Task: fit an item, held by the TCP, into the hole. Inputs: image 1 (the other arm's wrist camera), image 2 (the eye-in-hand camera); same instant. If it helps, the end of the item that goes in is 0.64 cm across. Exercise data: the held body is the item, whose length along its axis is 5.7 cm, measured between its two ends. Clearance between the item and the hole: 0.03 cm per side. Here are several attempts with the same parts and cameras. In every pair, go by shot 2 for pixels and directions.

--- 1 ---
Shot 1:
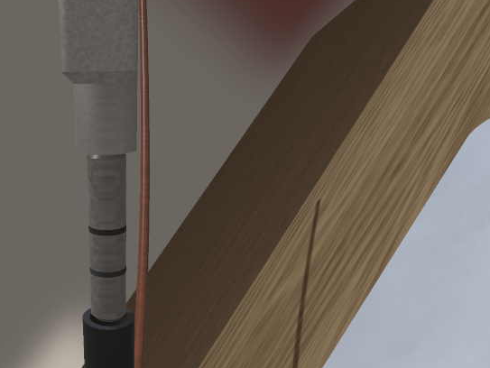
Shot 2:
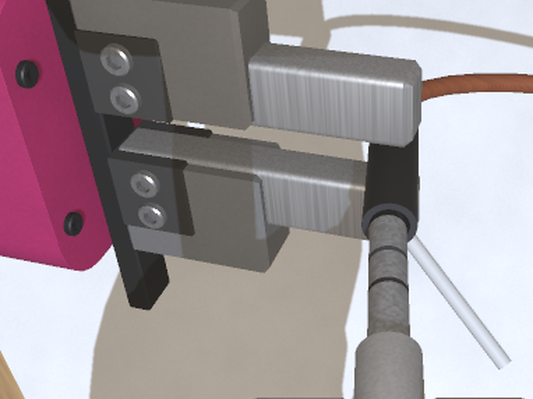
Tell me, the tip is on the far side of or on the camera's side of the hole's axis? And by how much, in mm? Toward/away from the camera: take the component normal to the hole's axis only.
0.0 mm
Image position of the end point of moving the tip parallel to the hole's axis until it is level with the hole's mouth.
(387, 225)

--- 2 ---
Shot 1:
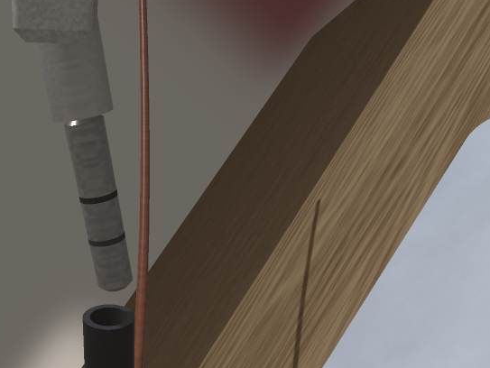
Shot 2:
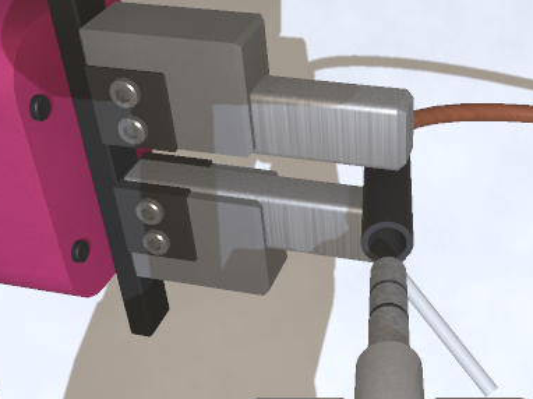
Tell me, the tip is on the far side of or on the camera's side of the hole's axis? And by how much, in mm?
Far side, 1.4 mm
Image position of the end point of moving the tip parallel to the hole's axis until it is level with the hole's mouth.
(388, 249)

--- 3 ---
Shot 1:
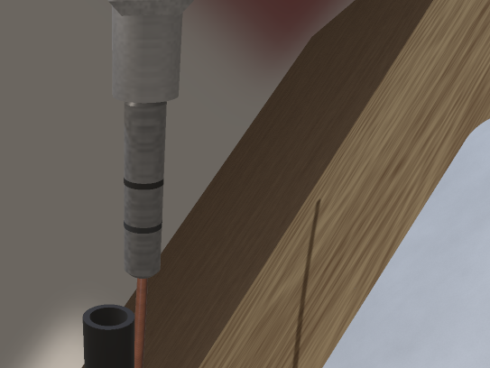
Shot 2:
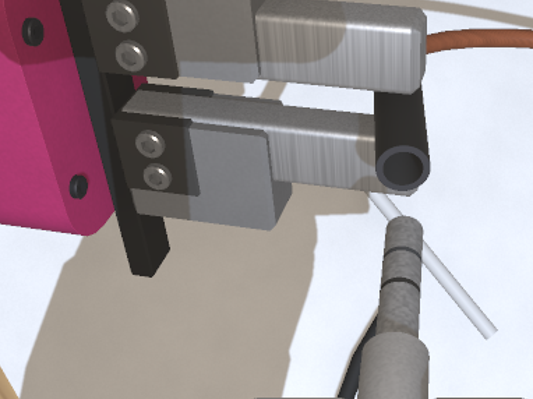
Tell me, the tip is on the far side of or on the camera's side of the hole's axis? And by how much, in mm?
Far side, 5.9 mm
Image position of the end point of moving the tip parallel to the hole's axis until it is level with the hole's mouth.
(402, 196)

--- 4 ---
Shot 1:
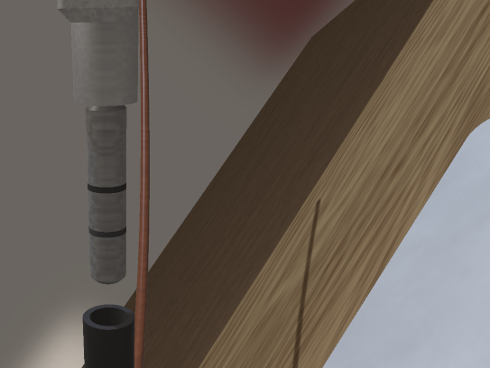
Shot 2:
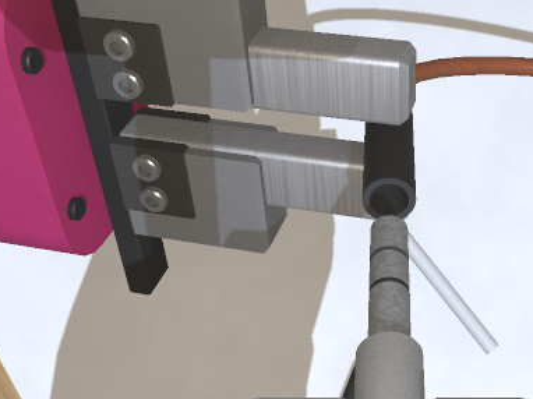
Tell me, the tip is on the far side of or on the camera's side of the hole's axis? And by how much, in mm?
0.0 mm
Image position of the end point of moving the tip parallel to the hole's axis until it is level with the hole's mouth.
(389, 200)

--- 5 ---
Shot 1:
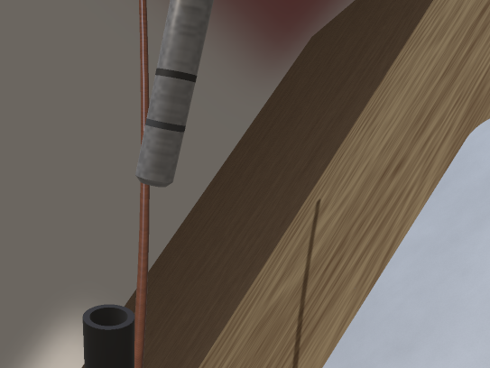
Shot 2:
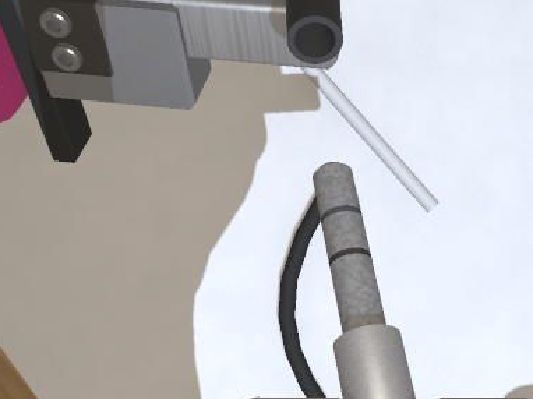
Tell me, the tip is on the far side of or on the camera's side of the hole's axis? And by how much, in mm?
Far side, 7.6 mm
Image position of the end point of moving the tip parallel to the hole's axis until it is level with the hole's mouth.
(325, 76)
